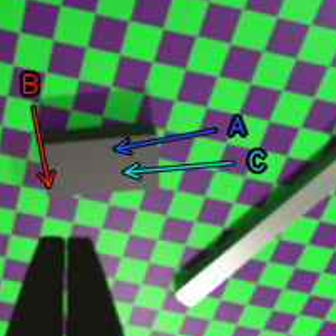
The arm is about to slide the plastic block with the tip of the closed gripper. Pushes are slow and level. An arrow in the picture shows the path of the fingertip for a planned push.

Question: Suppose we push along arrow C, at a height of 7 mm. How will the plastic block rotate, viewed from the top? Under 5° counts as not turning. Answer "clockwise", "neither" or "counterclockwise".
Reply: clockwise

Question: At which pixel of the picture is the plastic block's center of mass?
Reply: (99, 160)

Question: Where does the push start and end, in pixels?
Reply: From (232, 162) to (125, 172)
